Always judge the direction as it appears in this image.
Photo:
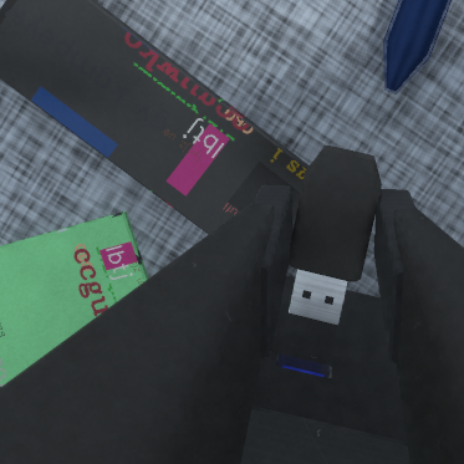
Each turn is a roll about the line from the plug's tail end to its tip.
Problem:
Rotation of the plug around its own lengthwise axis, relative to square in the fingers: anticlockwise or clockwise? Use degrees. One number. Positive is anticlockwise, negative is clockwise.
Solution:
-6
